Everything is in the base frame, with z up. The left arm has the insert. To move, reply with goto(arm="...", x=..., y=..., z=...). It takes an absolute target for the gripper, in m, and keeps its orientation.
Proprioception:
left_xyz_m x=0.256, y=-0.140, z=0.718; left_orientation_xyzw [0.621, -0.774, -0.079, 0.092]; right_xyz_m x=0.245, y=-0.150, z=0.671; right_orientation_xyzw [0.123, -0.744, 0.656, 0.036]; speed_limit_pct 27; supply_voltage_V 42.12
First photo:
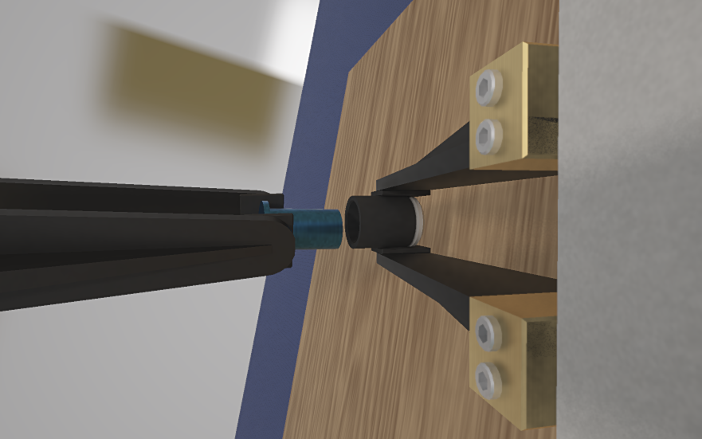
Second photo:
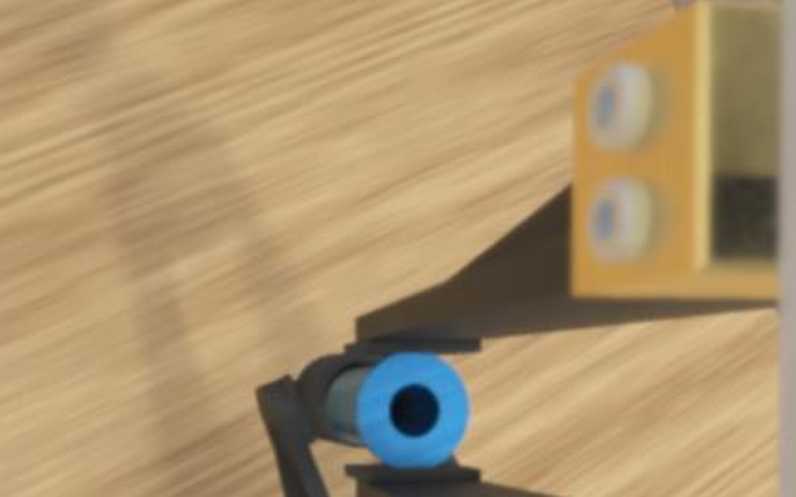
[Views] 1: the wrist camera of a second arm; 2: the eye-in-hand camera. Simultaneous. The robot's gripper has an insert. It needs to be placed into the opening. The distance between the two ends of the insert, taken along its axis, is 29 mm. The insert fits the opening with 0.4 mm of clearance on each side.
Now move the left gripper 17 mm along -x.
goto(arm="left", x=0.239, y=-0.140, z=0.718)
